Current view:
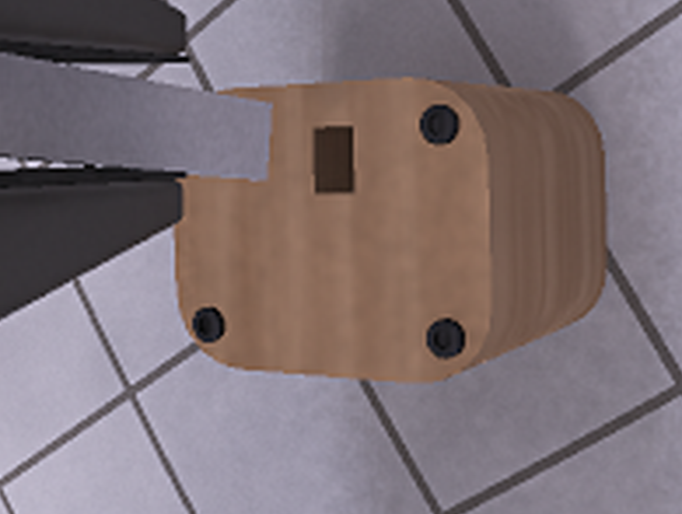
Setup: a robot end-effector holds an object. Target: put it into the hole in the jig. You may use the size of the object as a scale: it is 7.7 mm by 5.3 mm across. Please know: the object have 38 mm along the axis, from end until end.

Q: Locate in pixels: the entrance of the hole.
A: (333, 160)
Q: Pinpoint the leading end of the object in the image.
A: (248, 141)
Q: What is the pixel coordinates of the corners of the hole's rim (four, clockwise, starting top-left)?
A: (312, 127), (352, 125), (354, 194), (314, 194)
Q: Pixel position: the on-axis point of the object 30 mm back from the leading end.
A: (38, 112)
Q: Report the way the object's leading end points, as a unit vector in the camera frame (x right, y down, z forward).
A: [0.40, 0.07, 0.91]
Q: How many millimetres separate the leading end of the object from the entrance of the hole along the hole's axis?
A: 20.2 mm
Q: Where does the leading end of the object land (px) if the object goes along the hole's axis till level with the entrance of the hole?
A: (348, 140)
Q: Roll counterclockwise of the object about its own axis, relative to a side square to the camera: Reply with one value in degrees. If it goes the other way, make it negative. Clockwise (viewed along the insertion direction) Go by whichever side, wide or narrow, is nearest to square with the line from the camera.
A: +5
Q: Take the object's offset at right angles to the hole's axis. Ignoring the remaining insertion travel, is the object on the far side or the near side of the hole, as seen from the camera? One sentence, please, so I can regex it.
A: It is on the near side.
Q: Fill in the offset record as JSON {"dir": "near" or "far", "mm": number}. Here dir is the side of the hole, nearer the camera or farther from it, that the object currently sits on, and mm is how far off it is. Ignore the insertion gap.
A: {"dir": "near", "mm": 2.1}
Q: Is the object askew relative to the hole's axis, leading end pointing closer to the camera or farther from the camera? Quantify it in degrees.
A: 0 degrees
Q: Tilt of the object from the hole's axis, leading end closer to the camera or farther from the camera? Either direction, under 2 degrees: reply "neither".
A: neither
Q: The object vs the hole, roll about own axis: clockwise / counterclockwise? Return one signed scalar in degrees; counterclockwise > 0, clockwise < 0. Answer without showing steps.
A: -3
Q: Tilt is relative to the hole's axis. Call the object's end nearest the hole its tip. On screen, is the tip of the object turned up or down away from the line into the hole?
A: down
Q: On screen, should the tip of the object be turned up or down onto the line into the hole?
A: up
